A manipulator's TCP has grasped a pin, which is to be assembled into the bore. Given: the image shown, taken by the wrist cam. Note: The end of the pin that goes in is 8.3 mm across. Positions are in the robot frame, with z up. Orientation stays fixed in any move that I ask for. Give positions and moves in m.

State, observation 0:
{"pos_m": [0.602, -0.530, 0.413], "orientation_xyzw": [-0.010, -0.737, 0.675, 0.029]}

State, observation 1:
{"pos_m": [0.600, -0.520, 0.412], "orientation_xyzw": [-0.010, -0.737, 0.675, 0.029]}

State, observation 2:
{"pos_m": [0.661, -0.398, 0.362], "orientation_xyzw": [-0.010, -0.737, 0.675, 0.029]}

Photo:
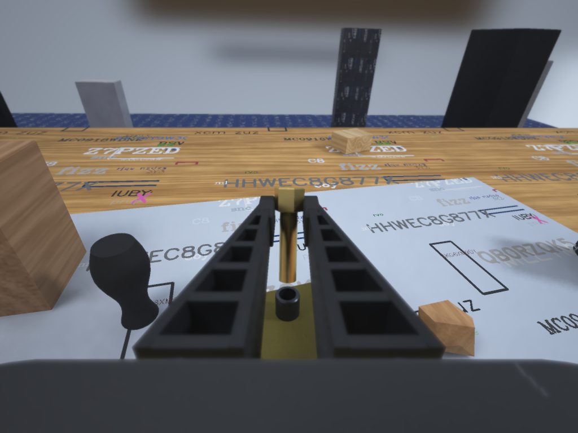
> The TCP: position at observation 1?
[0.600, -0.520, 0.412]
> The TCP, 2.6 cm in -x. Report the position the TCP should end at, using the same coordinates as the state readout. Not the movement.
[0.635, -0.398, 0.362]
